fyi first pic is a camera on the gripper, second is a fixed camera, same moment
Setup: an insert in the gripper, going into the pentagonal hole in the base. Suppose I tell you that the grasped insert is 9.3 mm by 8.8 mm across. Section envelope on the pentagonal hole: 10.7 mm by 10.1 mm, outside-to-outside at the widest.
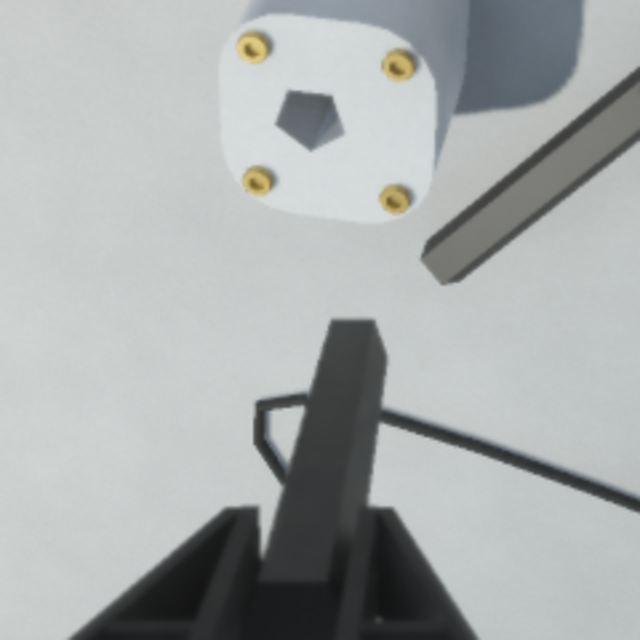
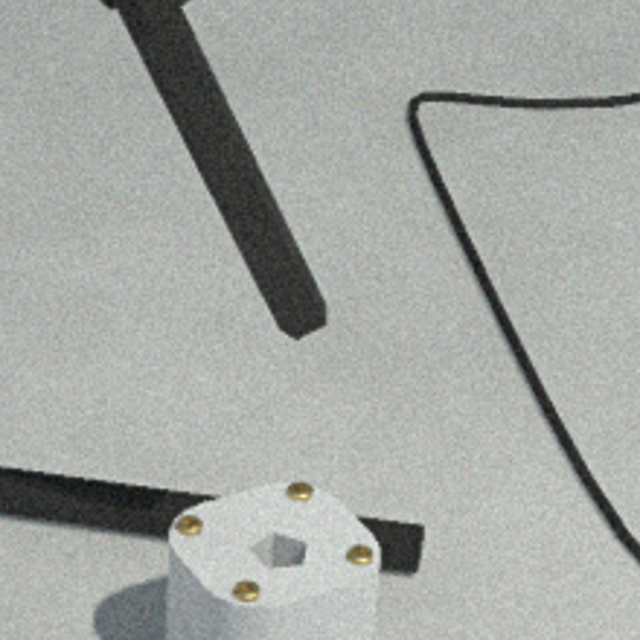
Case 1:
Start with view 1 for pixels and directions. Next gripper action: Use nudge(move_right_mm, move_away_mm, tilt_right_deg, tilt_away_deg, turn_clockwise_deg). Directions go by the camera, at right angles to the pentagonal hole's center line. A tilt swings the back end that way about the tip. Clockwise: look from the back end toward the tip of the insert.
nudge(-16.9, -6.4, 0, 25, 5)
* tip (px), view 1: (353, 346)
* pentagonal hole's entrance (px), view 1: (310, 119)
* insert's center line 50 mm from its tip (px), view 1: (325, 477)
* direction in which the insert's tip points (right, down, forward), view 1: [0.00, -0.27, 0.96]
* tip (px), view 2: (305, 321)
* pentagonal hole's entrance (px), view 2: (279, 551)
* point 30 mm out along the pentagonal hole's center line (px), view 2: (288, 411)
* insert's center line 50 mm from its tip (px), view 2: (192, 94)
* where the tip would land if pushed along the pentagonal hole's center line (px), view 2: (294, 491)
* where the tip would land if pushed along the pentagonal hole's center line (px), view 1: (404, 195)
